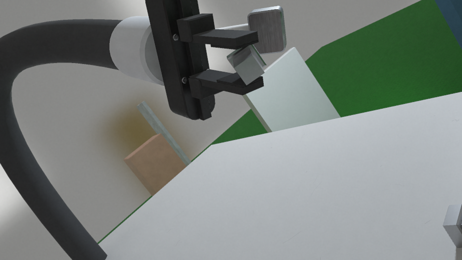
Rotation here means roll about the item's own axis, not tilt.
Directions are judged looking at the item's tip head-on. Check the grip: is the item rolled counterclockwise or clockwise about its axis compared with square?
counterclockwise
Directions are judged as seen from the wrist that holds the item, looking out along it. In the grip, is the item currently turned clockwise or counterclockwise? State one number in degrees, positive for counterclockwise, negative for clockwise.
-27
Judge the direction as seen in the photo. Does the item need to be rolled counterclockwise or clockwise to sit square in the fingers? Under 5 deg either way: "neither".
clockwise
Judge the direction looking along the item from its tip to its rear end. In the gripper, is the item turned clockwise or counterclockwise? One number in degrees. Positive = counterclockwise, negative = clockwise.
27
